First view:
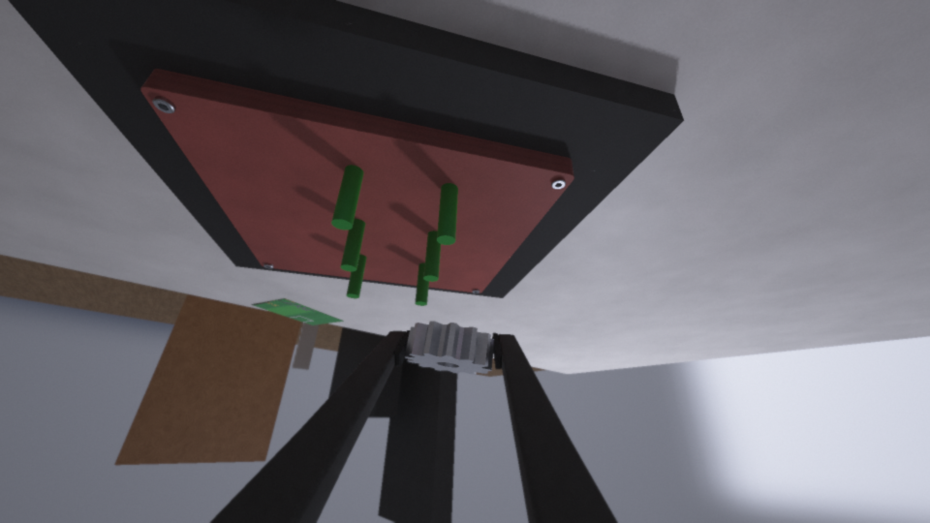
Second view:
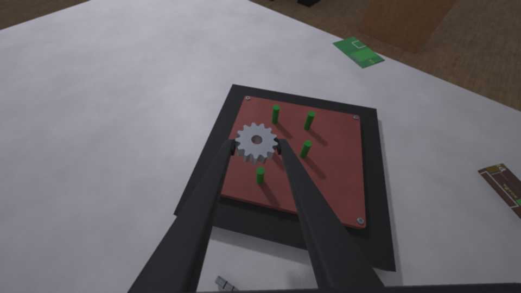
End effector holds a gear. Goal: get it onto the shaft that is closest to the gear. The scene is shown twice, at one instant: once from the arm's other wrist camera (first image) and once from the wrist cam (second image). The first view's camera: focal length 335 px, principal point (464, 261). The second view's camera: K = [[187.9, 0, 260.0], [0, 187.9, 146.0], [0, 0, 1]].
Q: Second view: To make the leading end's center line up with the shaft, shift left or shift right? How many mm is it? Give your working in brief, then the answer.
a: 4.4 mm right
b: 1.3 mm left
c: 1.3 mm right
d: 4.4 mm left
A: Leading end at (255, 147), shaft at (260, 170)
Gap along the axis ≈ 37.6 mm
Pushed straight on, it lands at (255, 167)
Its miss has a component of 4.7 px left
Scale that way ≈ 1.08 px/mm
Offset = 4.7 / 1.08 = 4.4 mm
Answer: a
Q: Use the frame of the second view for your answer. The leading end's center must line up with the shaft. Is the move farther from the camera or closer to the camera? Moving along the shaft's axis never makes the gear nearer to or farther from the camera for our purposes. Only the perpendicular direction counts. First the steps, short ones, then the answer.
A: The second view: leading end at (255, 147), shaft at (260, 170)
The first view: leading end at (452, 335), shaft at (446, 240)
Let g be the gap along the axis, d the offset away from the second view's camera, and s the offset to the right in the second view
s ≈ -4.3 mm
In the second view it looks 17.5 mm out along the axis: 0.41 g + 0.91 d + 0.03 s = 17.5
In the first view it looks 33.6 mm out along the axis: 0.87 g + 0.5 d + 0.03 s = 33.6
Solving: g = 37.3 mm, d = 2.6 mm
Answer: closer
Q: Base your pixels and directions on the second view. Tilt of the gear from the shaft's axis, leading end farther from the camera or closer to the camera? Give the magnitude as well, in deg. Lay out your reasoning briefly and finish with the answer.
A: If it were straight, the gear would be seen about 31° from end-on
It's seen about 31° from end-on
Its tail end leans 31 - 31 = 0°
Answer: 0°
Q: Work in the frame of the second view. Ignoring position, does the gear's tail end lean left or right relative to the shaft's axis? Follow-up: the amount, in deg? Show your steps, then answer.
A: Leading end at (255, 147)
10 mm back along its center line: (256, 140)
If it were straight, that would be at (255, 139)
The difference has a component of 1.5 px right
At about 1.41 px/mm, that's 1.5 / 1.41 = 1.1 mm
Its tail end leans asin(1.1 / 10) = 6° that way, so its leading end points left
Answer: right, 6°
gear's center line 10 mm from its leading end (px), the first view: (448, 363)
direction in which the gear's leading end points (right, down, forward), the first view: [0.13, -0.88, 0.46]
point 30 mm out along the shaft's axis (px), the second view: (261, 154)
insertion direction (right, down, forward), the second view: [-0.01, 0.52, 0.85]
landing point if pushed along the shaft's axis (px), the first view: (456, 243)
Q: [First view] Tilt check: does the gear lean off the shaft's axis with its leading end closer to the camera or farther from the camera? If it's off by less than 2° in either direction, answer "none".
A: none
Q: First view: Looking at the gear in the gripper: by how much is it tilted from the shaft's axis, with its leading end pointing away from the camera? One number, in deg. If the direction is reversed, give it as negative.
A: 1
